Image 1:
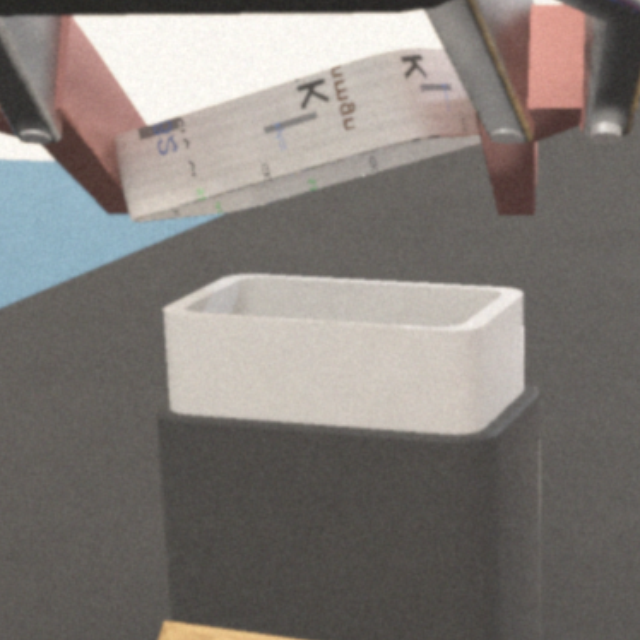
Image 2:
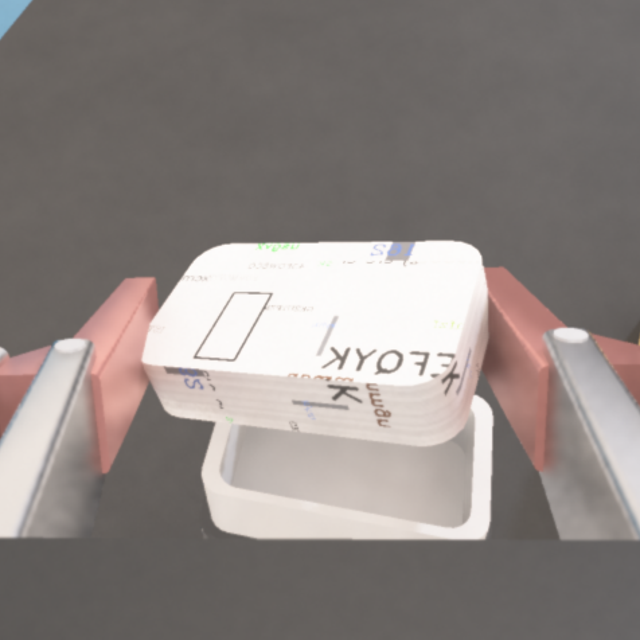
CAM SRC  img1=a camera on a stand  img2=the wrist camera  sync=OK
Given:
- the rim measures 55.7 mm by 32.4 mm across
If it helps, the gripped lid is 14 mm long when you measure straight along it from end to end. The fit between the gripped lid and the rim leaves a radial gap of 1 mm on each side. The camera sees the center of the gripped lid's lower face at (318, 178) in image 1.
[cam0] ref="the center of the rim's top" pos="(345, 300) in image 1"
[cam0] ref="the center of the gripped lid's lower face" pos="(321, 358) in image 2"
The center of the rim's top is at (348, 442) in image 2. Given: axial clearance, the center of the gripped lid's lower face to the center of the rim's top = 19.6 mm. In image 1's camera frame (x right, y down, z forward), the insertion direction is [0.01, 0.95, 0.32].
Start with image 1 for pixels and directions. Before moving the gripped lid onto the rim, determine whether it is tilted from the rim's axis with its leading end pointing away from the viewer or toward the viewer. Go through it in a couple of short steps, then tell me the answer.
If it were straight, the gripped lid would be seen about 81° from end-on
It's seen about 95° from end-on
Its tail end leans 95 - 81 = 14° away from the viewer, so its leading end points toward the viewer
Final answer: toward
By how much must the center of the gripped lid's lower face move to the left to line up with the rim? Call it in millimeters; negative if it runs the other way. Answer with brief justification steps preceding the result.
Leading end at (318, 178), rim at (345, 300)
Gap along the axis ≈ 19.6 mm
Pushed straight on, it lands at (322, 291)
Its miss has a component of 22.3 px to the left
Scale that way ≈ 5.86 px/mm
Offset = 22.3 / 5.86 = 3.8 mm
Final answer: -3.8
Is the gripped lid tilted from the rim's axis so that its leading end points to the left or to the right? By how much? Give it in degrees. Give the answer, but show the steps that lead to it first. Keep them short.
Leading end at (318, 178)
10 mm back along its center line: (304, 120)
If it were straight, that would be at (316, 119)
The difference has a component of 11.8 px to the left
At about 5.96 px/mm, that's 11.8 / 5.96 = 2.0 mm
Its tail end leans asin(2.0 / 10) = 12° that way, so its leading end points to the right
Final answer: right, 12 degrees
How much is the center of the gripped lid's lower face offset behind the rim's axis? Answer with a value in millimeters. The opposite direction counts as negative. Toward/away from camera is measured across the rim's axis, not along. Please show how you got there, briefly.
Image 1: leading end at (318, 178), rim at (345, 300)
Image 2: leading end at (321, 358), rim at (348, 442)
Let g be the gap along the axis, d the offset away from image 1's camera, and s the offset to the right in image 1
s ≈ -3.8 mm
In image 1 it looks 20.7 mm out along the axis: 0.98 g + 0.22 d = 20.7
In image 2 it looks 15.2 mm out along the axis: 0.51 g + 0.83 d + 0.22 s = 15.2
Solving: g = 19.5 mm, d = 7.4 mm
Final answer: 7.4
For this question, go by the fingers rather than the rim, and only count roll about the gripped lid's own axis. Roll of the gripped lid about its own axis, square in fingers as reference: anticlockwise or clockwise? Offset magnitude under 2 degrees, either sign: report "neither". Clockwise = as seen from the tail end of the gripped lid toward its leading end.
clockwise
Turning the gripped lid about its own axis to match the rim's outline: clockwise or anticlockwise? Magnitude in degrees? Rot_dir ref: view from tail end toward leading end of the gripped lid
anticlockwise, 8 degrees
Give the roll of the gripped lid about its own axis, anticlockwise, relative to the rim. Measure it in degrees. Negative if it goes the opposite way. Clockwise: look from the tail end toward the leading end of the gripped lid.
-8
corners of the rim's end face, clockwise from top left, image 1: (153, 312), (233, 273), (529, 289), (474, 332)
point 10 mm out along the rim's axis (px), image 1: (343, 242)
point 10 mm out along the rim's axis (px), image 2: (349, 415)
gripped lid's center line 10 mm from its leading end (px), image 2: (308, 319)
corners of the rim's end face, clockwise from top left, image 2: (235, 358), (493, 397), (489, 546), (195, 489)
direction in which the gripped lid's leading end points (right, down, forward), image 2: [0.31, 0.79, 0.52]
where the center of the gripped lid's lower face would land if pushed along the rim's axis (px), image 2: (322, 414)
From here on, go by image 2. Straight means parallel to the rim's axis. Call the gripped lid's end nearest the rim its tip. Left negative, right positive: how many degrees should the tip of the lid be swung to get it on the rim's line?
-14°
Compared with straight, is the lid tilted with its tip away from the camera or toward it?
It's tilted with its tip toward the camera.
